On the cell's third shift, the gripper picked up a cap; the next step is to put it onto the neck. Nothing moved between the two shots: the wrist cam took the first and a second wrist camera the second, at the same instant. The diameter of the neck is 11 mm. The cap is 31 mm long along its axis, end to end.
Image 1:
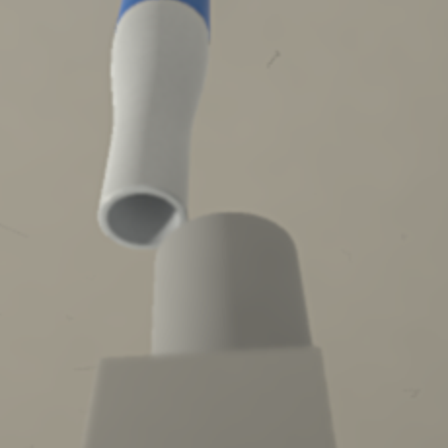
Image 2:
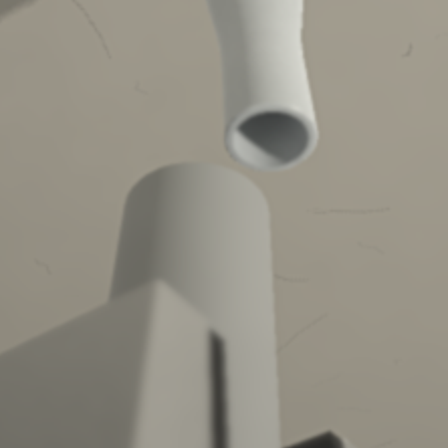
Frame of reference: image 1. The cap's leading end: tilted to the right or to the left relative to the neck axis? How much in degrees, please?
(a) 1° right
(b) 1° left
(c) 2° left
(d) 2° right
c

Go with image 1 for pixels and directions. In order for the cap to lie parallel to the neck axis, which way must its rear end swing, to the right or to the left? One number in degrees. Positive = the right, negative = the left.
-2

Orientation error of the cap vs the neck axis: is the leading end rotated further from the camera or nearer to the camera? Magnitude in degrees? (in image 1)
nearer, 2°

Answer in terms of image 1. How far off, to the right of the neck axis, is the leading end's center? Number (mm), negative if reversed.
10.2

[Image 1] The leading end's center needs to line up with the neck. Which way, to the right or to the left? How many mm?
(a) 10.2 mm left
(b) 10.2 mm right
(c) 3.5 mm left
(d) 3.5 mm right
a
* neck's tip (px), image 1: [143, 219]
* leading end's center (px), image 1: [226, 259]
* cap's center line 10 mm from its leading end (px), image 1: [231, 337]
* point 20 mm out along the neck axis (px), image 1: [126, 370]
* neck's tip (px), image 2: [271, 139]
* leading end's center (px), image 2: [196, 213]
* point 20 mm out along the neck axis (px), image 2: [288, 292]
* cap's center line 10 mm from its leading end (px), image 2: [191, 291]
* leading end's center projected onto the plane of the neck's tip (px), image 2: [196, 171]
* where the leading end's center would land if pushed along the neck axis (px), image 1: [225, 219]
